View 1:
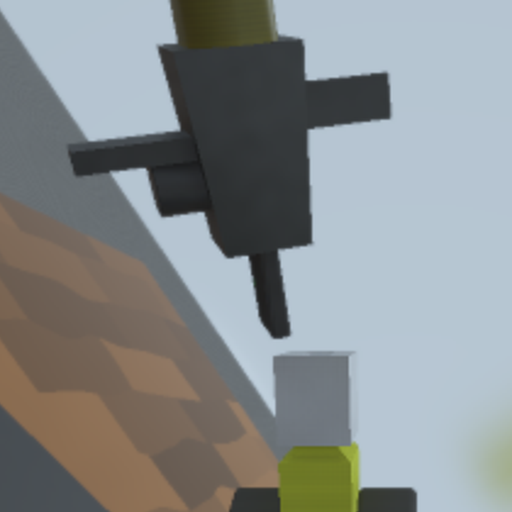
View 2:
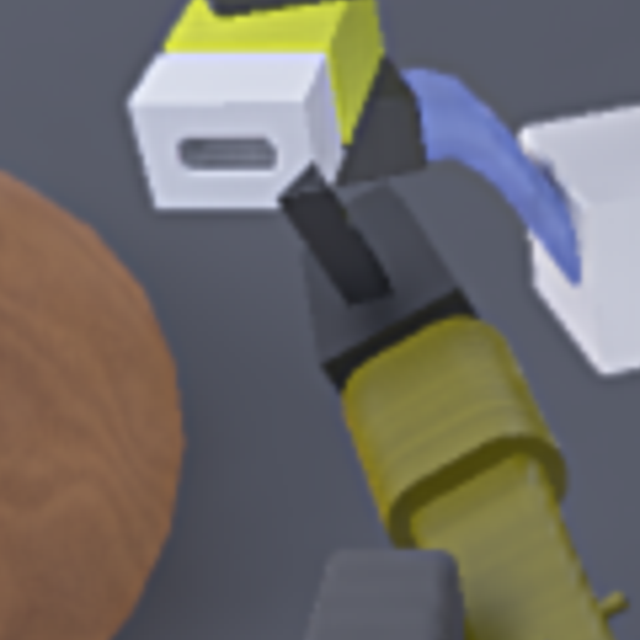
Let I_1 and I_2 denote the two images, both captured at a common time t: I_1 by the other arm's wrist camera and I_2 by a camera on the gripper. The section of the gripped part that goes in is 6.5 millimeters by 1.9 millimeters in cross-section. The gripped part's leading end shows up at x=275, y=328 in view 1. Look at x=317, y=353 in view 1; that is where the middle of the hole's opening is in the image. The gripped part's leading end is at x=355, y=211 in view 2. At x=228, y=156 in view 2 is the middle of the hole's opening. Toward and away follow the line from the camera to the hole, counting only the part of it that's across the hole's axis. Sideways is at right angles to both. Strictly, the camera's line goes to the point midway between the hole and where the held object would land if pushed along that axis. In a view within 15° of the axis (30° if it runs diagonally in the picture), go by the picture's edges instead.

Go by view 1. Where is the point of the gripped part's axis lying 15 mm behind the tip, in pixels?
x=247, y=162

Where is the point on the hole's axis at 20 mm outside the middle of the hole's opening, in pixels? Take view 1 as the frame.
x=311, y=155

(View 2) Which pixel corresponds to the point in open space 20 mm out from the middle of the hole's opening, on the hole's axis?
x=164, y=285

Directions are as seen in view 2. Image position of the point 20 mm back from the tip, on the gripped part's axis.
x=415, y=352

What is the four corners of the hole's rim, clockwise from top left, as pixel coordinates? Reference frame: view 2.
x=175, y=140, x=273, y=139, x=280, y=171, x=184, y=173

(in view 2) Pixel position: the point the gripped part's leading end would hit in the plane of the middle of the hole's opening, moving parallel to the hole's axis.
x=361, y=194

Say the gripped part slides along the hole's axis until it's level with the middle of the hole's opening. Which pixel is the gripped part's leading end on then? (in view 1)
x=276, y=357

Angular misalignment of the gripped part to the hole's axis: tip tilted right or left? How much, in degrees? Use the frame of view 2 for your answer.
left, 19°

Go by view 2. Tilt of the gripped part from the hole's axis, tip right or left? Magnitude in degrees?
left, 19°

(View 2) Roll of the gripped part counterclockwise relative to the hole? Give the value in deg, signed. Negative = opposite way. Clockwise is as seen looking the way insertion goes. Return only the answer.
21

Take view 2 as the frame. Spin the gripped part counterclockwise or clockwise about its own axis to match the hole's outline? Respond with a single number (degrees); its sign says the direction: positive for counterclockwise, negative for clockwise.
-21
